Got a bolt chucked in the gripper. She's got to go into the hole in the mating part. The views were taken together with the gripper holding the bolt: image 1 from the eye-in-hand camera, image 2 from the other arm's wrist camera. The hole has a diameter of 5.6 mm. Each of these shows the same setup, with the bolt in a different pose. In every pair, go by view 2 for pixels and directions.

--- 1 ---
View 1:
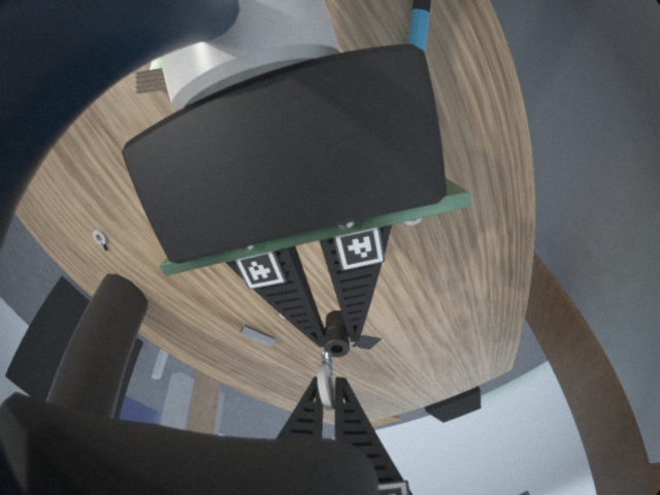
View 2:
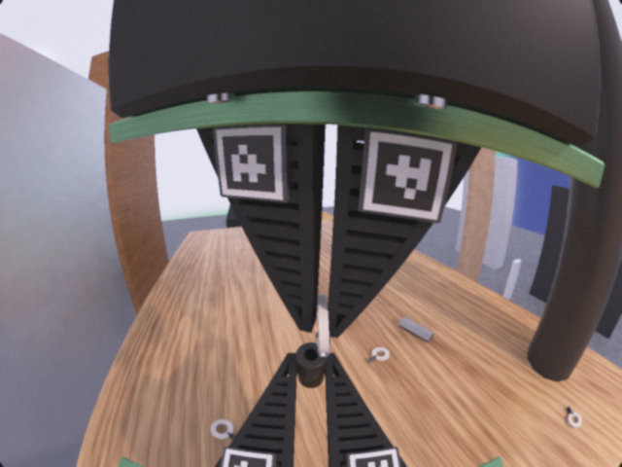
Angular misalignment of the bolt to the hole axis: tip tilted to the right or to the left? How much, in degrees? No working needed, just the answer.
right, 3 degrees

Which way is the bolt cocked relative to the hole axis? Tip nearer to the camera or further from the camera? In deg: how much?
0 degrees

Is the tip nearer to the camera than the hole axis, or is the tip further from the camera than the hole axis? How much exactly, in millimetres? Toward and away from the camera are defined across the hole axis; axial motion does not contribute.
nearer, 0.6 mm
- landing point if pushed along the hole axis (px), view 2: (323, 356)

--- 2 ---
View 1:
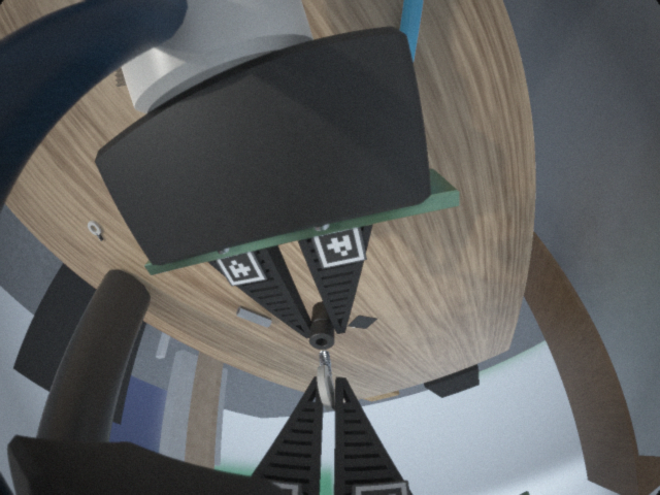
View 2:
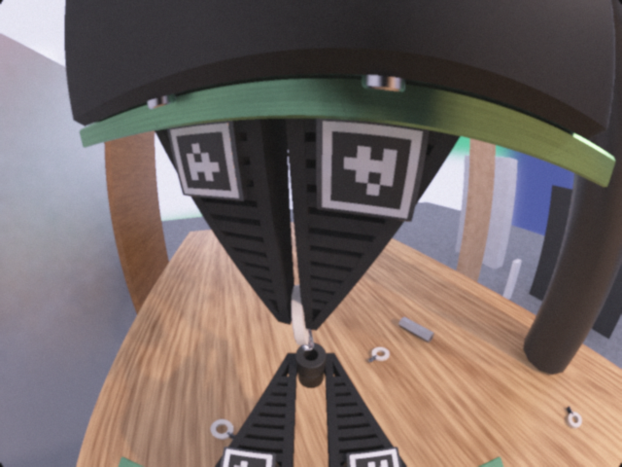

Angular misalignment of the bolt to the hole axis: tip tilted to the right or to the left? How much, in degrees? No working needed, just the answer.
right, 6 degrees

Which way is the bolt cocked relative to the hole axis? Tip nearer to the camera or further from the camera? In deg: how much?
nearer, 1 degree

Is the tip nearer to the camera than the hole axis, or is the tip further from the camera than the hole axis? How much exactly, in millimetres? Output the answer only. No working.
further, 0.4 mm
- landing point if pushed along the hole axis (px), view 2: (307, 353)

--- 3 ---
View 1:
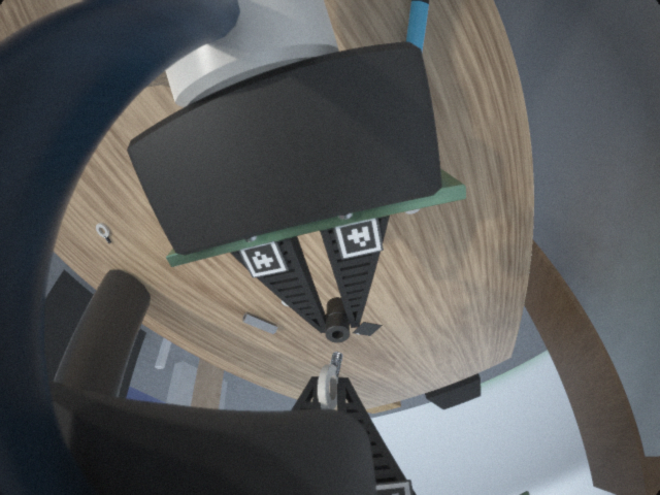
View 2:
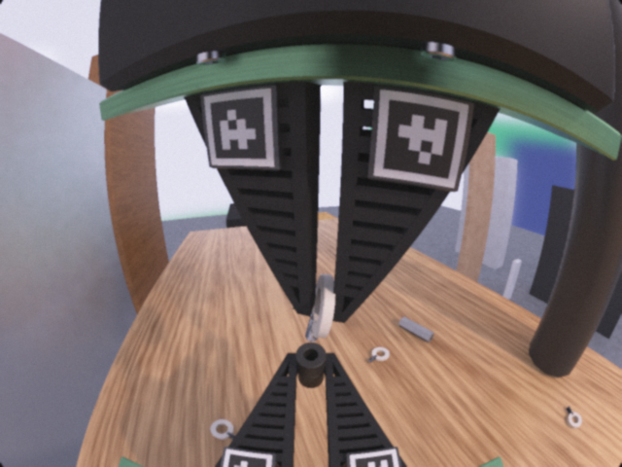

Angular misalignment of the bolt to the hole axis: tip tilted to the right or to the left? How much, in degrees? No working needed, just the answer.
left, 10 degrees

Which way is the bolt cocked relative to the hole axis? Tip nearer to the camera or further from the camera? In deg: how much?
further, 3 degrees

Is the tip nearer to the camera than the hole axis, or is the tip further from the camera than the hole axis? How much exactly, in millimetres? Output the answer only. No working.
further, 1.3 mm
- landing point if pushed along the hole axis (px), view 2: (311, 351)

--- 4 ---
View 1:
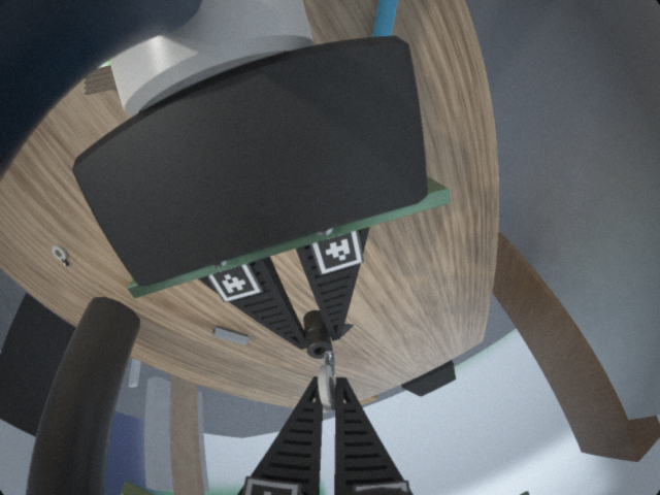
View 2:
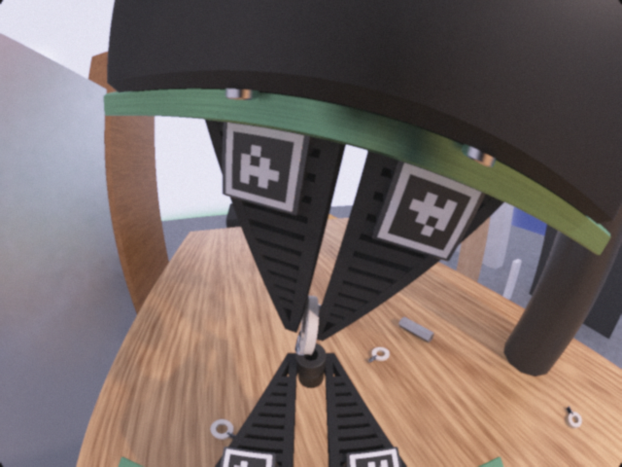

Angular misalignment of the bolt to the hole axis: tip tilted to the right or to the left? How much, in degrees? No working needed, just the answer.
left, 9 degrees

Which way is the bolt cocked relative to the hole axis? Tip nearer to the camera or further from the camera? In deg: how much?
further, 4 degrees

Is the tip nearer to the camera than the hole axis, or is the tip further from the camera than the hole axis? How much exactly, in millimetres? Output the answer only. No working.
further, 0.7 mm
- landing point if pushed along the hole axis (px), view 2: (301, 353)

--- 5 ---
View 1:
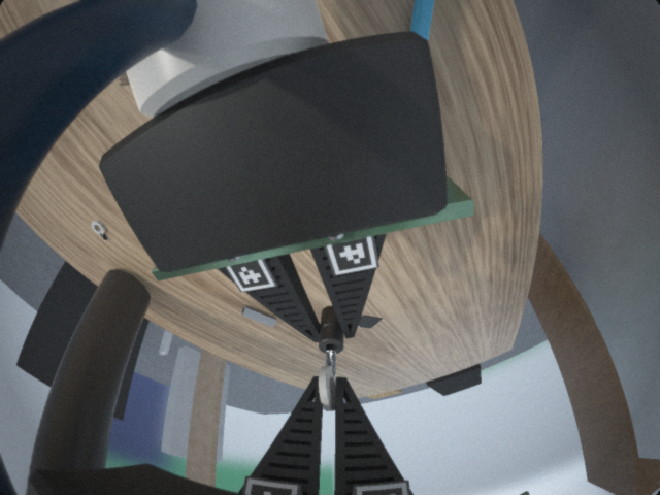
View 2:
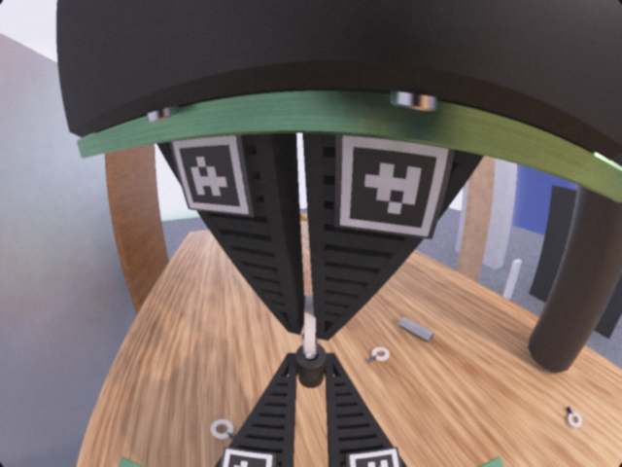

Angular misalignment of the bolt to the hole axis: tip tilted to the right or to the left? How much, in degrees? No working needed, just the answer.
0 degrees

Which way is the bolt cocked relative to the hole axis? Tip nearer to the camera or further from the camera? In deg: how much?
nearer, 1 degree

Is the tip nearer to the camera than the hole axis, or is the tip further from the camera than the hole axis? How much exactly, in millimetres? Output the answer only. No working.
nearer, 2.2 mm
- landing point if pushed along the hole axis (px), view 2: (309, 359)
